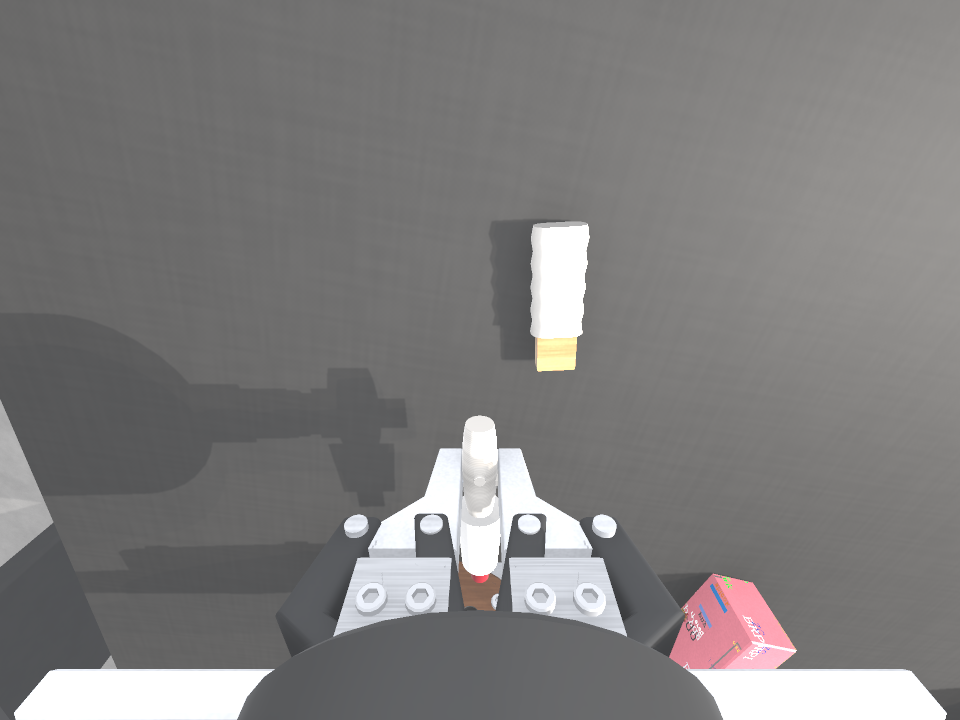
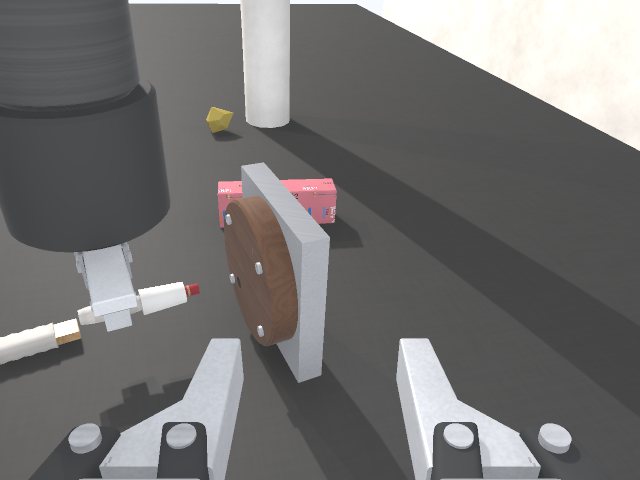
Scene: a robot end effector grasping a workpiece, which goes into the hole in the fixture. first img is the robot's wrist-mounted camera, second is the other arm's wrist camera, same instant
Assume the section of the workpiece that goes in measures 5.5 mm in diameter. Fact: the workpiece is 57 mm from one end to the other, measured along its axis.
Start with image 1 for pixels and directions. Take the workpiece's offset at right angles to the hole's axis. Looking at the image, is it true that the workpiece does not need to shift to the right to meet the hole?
Yes
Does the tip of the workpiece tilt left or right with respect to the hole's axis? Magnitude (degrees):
0°
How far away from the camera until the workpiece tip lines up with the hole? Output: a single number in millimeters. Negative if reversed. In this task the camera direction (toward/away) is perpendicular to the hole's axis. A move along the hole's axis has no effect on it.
0.1
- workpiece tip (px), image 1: (479, 575)
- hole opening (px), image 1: (469, 615)
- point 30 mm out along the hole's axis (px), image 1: (469, 554)
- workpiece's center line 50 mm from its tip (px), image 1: (479, 446)
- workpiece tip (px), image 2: (198, 288)
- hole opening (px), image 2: (238, 282)
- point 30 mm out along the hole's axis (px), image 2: (181, 296)
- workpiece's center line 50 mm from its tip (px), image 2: (94, 313)
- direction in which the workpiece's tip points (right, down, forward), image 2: [0.90, -0.21, 0.39]
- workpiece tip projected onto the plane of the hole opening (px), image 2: (237, 278)
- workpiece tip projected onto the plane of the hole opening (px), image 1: (479, 615)
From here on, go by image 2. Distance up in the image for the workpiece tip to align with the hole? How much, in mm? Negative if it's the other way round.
-2.1
